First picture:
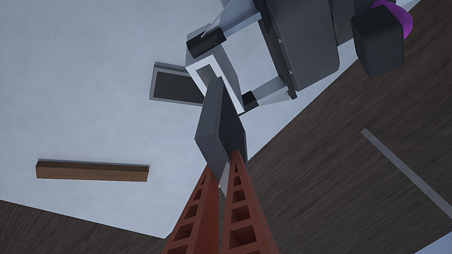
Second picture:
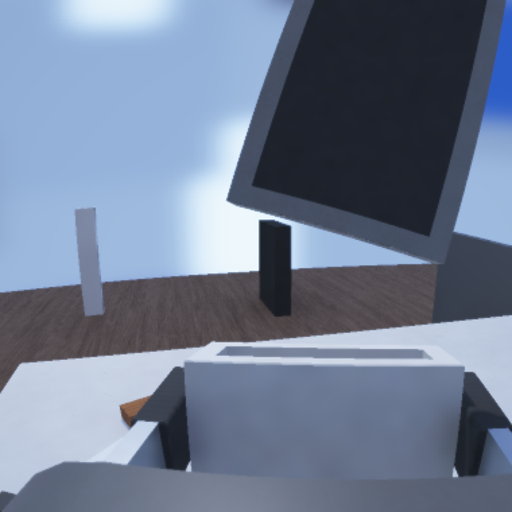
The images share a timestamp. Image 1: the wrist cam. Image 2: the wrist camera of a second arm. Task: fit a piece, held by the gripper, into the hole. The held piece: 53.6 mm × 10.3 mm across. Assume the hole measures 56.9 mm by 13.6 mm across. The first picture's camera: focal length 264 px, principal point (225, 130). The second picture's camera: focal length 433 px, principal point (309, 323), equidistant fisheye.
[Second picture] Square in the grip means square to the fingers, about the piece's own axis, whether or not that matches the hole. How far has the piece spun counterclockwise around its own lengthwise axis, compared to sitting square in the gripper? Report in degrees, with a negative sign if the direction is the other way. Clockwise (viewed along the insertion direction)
-3.0
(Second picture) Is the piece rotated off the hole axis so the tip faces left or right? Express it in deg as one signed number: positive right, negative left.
-15.6
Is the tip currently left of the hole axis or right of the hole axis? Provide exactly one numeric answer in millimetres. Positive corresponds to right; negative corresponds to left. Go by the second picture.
+2
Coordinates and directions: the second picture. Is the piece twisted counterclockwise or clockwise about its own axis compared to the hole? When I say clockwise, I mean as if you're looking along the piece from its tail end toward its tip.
Clockwise
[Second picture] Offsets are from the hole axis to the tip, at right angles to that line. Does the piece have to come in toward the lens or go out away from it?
out
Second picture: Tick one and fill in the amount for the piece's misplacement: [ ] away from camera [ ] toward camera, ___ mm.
Toward camera, 9 mm
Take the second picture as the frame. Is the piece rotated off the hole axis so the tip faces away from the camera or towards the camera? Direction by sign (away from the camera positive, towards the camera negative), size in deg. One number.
+0.7
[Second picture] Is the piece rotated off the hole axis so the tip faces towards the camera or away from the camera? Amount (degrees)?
Away, 0.7°
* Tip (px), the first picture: (228, 107)
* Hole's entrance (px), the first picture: (217, 91)
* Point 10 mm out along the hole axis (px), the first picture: (217, 97)
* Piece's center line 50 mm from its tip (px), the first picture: (226, 138)
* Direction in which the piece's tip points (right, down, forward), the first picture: [0.03, -0.49, 0.87]
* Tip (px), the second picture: (334, 231)
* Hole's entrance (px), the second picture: (324, 352)
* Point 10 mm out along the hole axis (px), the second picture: (325, 316)
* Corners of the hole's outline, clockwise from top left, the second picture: (215, 355), (226, 346), (422, 349), (433, 359)
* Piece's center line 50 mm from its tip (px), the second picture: (387, 53)
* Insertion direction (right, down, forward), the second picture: [-0.01, 0.99, 0.13]
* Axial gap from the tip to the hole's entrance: 32 mm
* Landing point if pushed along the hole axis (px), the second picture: (332, 360)
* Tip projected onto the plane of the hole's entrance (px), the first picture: (225, 85)
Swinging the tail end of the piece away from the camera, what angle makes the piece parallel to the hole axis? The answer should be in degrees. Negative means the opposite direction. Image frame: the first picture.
+15.0
